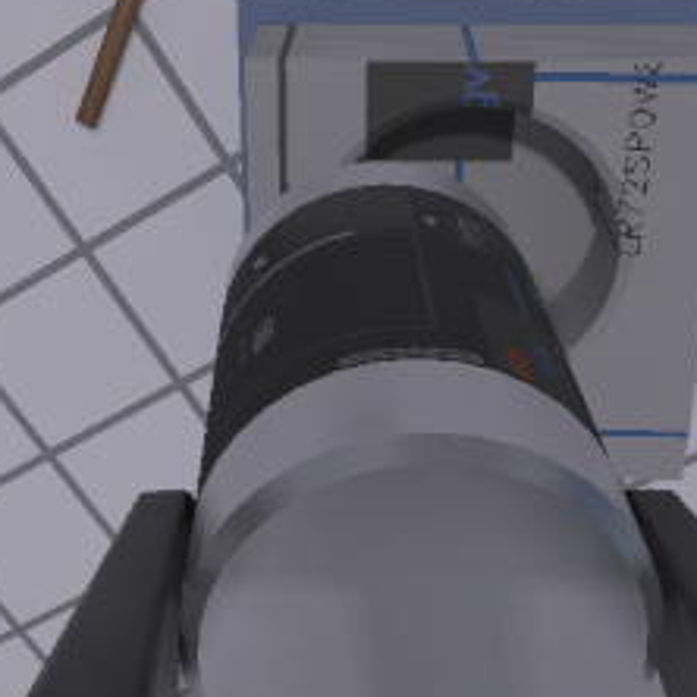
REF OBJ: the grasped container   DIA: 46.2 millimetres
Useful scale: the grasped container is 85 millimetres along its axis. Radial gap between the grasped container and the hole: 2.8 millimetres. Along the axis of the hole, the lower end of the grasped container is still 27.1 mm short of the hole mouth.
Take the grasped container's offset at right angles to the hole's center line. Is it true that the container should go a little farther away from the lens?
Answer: Yes

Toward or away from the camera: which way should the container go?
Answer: Away from the camera

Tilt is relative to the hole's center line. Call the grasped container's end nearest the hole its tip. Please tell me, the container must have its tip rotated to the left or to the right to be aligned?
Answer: To the right.

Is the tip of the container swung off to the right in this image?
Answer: No.

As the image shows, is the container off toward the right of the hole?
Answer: No

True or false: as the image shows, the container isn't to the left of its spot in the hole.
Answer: False

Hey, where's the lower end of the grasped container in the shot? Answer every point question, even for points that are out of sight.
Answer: [377, 305]

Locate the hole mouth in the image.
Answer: [468, 259]

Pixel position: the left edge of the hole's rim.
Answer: [319, 272]

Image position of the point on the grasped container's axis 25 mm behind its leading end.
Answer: [386, 377]

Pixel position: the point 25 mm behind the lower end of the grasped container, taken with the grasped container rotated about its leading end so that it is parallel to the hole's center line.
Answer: [376, 376]

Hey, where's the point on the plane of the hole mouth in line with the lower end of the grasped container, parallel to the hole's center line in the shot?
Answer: [377, 243]
